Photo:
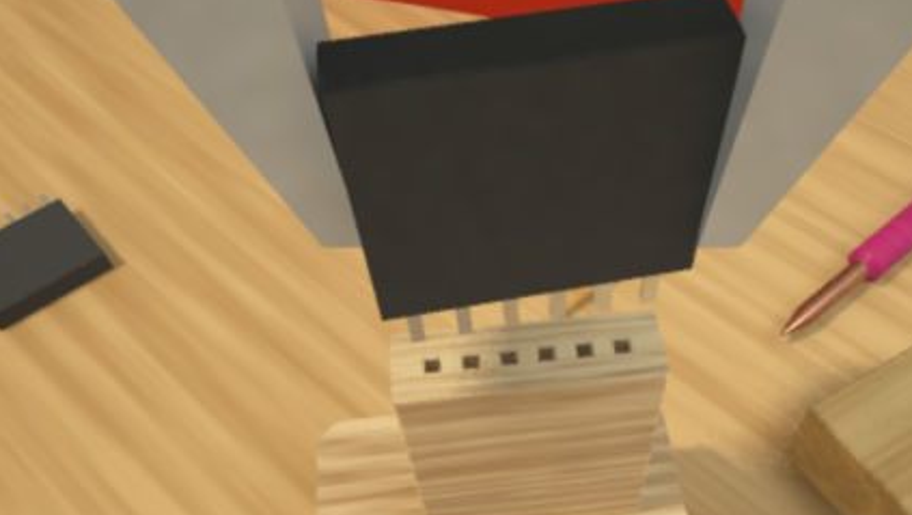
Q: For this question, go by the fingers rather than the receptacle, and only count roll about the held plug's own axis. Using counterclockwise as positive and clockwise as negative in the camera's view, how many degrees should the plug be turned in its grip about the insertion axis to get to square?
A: -11°
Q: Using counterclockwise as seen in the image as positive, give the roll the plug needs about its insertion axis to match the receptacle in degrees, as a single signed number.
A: -5
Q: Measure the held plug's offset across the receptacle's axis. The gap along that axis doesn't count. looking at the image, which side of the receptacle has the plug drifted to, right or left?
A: right
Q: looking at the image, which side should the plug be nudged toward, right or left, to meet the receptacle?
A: left
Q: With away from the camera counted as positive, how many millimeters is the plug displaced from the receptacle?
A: -8.4 mm
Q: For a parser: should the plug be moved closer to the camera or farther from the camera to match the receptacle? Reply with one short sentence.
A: It should be moved farther from the camera.
